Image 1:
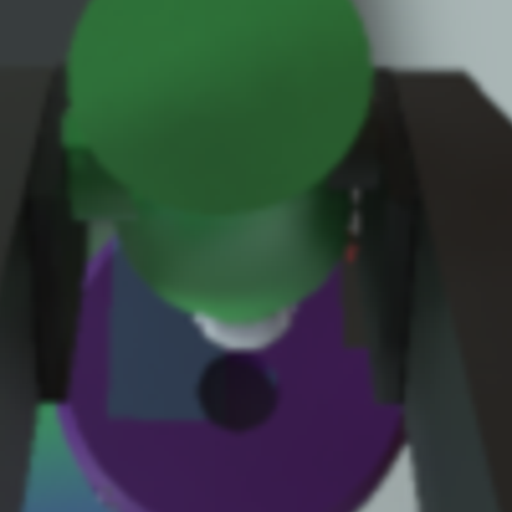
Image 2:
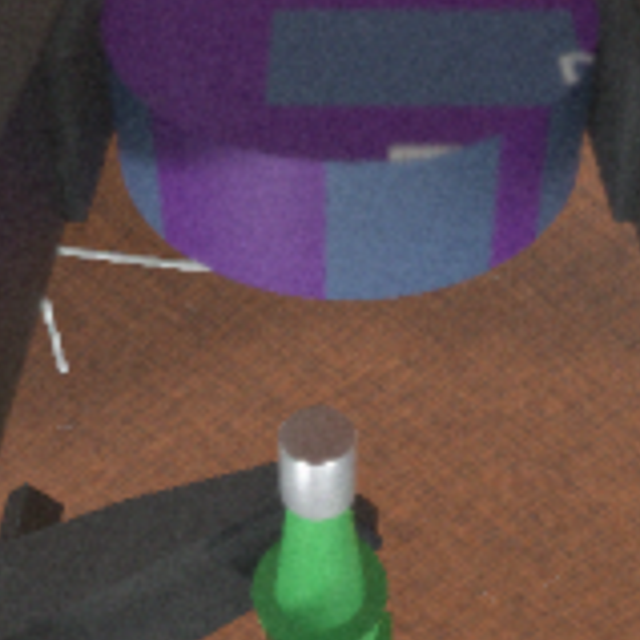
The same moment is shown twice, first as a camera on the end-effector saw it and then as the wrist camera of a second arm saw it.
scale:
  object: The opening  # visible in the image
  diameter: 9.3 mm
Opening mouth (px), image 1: (238, 391)
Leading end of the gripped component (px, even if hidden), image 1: (244, 300)
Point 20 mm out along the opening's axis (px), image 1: (240, 353)
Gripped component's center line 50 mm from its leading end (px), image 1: (222, 90)
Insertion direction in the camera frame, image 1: [-0.02, 0.33, 0.94]
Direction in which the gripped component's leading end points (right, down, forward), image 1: [0.02, 0.33, 0.94]
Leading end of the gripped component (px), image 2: (317, 434)
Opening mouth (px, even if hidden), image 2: (313, 141)
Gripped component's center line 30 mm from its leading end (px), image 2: (320, 593)
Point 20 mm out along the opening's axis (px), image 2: (317, 291)
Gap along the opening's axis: 43.2 mm
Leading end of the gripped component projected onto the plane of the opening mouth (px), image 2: (310, 141)
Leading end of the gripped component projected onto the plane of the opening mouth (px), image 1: (238, 393)
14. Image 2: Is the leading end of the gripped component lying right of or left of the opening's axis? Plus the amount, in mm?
Left, 0.3 mm
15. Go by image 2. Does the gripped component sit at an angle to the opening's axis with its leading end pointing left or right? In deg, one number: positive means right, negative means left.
0
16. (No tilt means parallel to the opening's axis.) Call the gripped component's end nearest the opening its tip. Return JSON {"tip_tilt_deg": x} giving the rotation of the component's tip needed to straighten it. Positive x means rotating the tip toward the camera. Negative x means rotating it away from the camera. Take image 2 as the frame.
{"tip_tilt_deg": 2}
